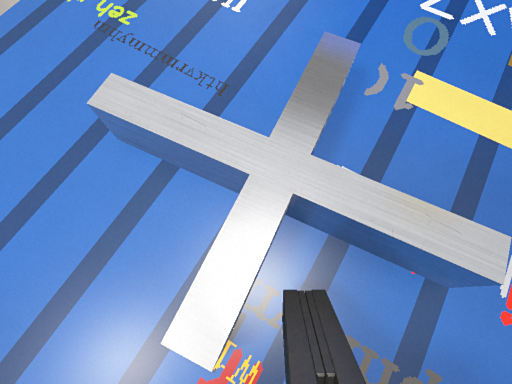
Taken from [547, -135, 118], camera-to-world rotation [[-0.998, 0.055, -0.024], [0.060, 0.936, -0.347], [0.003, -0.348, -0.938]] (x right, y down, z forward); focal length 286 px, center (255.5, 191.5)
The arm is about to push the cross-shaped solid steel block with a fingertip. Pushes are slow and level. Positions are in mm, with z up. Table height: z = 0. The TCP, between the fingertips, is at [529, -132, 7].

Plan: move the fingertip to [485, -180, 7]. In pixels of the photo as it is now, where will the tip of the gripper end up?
[394, 175]

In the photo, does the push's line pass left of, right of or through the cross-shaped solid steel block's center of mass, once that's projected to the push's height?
Right of it

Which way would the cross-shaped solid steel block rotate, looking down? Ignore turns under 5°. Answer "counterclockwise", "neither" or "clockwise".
counterclockwise

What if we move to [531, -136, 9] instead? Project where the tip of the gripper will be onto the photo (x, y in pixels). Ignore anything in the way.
[298, 291]

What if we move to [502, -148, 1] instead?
[362, 255]
